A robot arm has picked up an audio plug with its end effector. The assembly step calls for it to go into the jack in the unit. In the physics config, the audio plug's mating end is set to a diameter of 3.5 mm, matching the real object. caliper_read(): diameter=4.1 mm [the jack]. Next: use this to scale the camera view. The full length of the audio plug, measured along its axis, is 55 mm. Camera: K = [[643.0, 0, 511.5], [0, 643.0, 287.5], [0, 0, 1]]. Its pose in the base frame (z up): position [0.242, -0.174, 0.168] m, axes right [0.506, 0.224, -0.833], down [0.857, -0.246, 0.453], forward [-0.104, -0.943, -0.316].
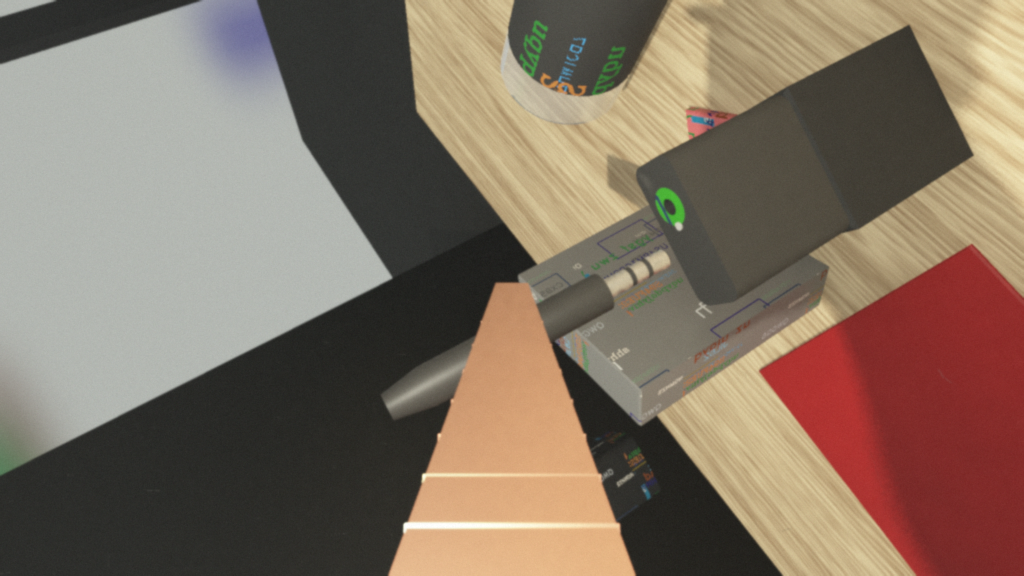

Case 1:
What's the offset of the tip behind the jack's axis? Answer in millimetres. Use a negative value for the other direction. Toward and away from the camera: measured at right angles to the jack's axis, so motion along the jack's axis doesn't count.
-24.3
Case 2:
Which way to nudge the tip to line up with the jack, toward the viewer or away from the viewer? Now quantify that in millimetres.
away, 24.3 mm
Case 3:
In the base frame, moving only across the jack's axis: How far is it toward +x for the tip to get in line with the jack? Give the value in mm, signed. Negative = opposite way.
-10.1
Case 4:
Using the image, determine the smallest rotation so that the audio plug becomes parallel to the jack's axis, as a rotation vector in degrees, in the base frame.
[-4, 2, 0]
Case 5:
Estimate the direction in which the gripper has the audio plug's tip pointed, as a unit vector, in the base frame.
[0.03, 0.06, -1.00]
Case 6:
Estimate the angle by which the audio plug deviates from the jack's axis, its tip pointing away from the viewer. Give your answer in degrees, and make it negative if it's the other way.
-4
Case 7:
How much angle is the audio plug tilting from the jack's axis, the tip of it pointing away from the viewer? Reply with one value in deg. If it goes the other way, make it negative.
-4
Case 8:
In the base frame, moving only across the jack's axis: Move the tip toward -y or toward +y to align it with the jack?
-y
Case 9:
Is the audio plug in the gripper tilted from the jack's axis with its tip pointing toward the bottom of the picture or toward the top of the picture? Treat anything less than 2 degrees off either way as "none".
none
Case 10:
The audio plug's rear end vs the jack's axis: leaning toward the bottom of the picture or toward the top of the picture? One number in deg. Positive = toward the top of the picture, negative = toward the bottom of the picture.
1
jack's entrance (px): (669, 207)
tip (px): (666, 257)
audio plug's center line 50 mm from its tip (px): (418, 390)
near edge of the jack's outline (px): (674, 204)
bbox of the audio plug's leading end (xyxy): [662, 251, 670, 263]
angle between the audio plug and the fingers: 59 degrees
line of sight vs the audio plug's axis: 62 degrees
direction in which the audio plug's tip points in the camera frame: [0.86, -0.44, 0.25]
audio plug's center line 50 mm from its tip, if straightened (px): (423, 397)
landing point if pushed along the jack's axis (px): (754, 206)
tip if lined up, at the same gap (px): (592, 249)
